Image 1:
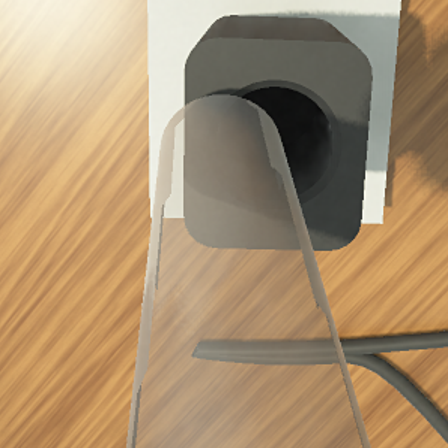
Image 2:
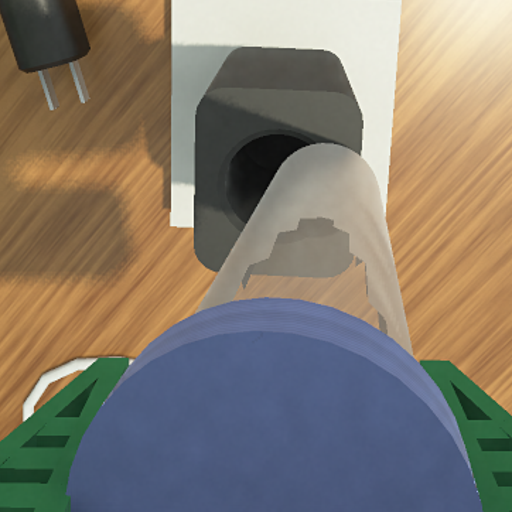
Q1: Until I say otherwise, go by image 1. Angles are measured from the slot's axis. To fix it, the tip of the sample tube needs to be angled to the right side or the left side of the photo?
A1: It needs to be angled to the right side.
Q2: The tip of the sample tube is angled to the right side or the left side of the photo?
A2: It is angled to the left side.
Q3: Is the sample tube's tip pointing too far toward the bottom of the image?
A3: No
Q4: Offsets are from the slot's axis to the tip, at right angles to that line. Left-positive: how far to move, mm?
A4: -12.9 mm
